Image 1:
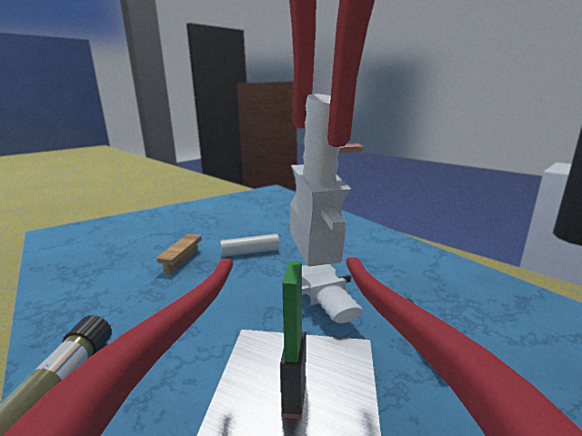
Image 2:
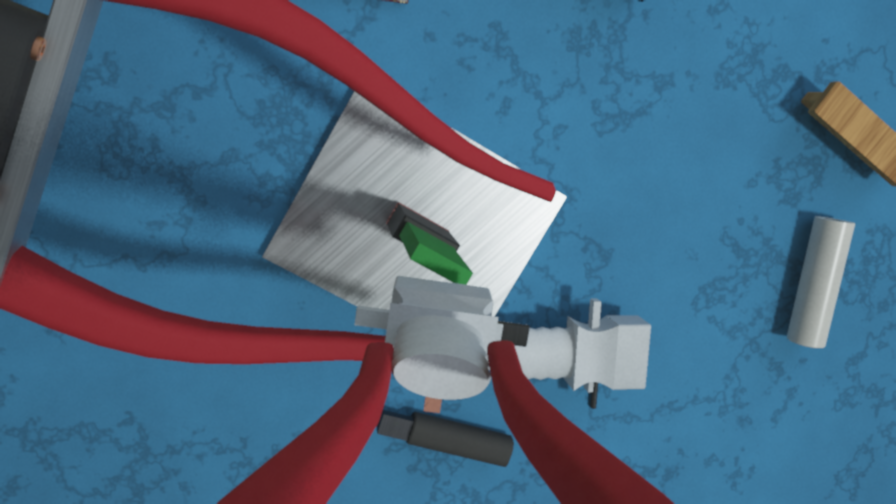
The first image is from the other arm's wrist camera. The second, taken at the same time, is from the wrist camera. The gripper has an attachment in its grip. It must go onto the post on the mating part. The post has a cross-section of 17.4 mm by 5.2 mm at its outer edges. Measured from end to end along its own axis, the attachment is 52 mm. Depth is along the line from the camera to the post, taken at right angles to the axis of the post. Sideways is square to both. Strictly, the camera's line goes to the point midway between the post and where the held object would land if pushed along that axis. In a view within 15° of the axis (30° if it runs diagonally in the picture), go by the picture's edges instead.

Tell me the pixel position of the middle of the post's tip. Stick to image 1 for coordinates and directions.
(292,271)
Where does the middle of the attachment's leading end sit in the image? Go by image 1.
(314,245)
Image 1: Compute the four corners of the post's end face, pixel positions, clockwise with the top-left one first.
(289,260), (301,261), (296,283), (282,283)
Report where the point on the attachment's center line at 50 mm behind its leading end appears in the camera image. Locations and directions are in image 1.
(323,106)
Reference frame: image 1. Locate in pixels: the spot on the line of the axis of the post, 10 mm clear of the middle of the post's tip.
(292,247)
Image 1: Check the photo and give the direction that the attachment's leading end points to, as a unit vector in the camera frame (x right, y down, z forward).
[-0.03, 0.89, 0.46]
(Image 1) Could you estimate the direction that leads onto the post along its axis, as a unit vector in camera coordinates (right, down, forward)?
[0.01, 0.94, 0.35]
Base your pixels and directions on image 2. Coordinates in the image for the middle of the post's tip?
(442,266)
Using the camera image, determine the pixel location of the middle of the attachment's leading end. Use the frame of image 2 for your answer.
(440,304)
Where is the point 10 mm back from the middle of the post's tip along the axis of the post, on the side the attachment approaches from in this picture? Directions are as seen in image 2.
(447,274)
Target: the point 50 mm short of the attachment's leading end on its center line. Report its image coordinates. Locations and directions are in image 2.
(440,372)
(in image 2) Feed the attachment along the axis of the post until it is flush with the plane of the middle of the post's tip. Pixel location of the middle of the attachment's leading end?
(435,294)
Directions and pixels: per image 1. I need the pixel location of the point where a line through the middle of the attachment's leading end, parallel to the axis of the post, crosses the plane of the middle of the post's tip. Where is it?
(313,269)
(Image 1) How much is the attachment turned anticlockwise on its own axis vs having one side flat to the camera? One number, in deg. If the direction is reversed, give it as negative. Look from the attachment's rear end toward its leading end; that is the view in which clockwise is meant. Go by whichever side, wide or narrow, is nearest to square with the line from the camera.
20.1
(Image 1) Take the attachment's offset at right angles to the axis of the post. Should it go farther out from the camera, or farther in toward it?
Farther in toward the camera, 1.6 mm.
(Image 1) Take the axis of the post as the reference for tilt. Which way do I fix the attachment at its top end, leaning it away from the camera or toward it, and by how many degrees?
Away from the camera, 7.1°
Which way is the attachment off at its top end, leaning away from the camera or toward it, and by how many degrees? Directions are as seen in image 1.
Toward the camera, 7.1°
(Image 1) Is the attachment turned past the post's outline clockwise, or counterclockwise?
counterclockwise
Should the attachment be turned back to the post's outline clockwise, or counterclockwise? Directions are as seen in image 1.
clockwise
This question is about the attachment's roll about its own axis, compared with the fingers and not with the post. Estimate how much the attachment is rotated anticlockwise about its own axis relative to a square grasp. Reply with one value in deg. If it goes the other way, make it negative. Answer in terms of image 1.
-8.7
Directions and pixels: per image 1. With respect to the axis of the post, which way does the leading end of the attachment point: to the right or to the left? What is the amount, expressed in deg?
Left, 2.6°
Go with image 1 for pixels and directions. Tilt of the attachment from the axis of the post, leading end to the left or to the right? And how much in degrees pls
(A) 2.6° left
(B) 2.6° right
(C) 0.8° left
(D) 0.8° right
A
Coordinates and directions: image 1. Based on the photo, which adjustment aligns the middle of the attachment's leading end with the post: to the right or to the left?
Left
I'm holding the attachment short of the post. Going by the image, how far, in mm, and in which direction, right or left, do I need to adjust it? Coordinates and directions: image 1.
8.1 mm, left
